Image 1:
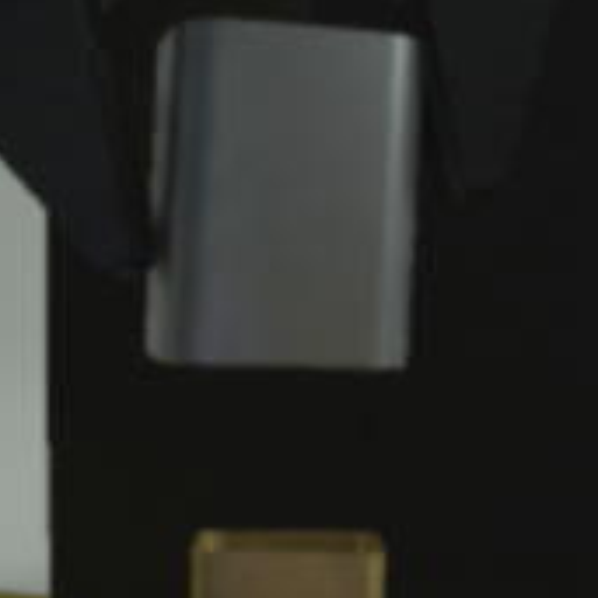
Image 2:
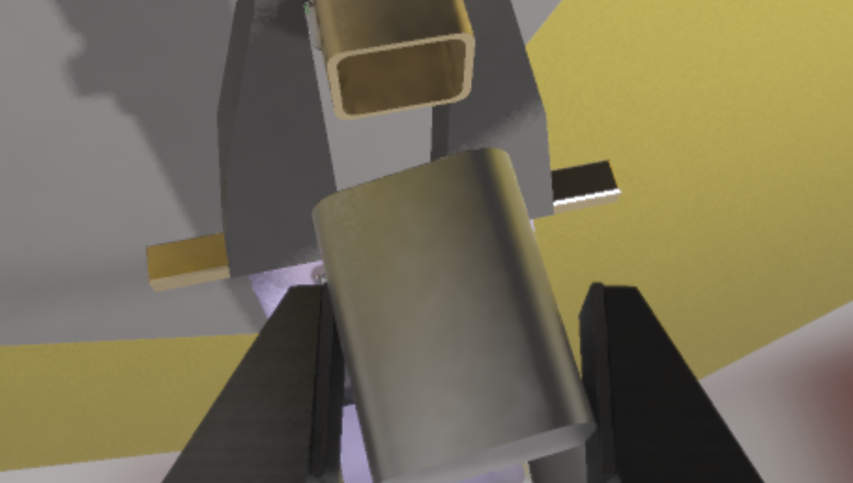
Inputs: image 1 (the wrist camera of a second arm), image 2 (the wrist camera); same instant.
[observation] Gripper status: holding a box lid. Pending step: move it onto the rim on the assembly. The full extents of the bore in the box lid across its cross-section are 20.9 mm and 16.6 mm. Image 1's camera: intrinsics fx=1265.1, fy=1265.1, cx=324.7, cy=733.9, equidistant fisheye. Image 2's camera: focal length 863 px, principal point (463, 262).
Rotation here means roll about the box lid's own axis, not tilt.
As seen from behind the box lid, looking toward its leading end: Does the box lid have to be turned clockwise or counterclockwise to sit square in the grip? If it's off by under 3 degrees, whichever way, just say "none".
Clockwise
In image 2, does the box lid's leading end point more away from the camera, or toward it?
Away
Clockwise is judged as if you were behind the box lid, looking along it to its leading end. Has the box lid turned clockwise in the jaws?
No
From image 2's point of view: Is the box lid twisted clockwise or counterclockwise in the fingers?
Counterclockwise
